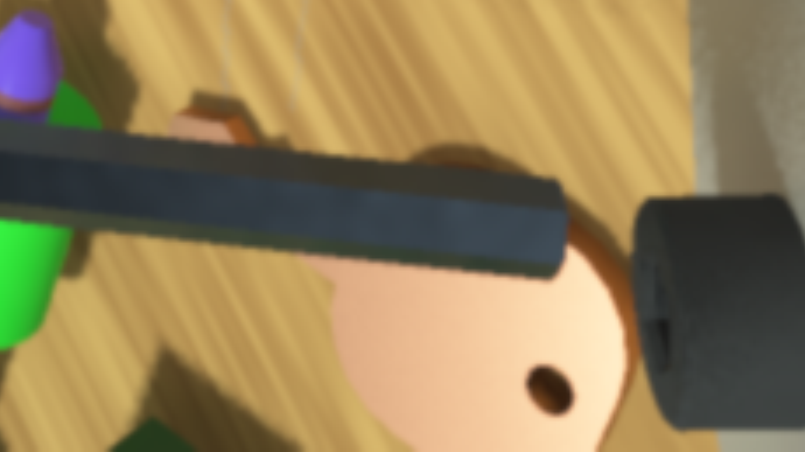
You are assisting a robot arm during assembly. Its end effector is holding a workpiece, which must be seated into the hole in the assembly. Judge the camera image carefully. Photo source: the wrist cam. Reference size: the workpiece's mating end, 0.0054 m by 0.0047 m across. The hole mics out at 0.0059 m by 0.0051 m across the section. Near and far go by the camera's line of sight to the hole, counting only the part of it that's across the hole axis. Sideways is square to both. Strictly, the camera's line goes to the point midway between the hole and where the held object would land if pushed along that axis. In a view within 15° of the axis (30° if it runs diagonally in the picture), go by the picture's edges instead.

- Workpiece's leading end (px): (560, 230)
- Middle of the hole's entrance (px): (655, 311)
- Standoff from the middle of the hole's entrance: 6.2 mm
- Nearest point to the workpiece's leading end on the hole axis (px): (544, 313)
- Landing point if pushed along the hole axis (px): (677, 228)
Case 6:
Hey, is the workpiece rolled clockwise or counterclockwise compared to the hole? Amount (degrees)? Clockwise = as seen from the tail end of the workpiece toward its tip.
Counterclockwise, 11 deg
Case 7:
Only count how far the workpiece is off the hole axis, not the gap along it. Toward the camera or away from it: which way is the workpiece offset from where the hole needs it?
Toward
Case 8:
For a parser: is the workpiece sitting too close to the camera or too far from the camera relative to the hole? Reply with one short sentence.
It is too close to the camera.
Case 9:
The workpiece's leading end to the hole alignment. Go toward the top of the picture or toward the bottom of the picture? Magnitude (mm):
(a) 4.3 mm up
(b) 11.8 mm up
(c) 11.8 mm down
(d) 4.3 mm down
d
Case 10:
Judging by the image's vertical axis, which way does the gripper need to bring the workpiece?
Down
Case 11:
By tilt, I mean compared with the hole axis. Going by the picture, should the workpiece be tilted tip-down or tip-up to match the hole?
tip-up
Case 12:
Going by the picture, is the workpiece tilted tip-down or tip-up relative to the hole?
tip-down
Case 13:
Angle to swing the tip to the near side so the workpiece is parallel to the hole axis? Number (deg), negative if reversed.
0
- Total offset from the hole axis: 9.1 mm
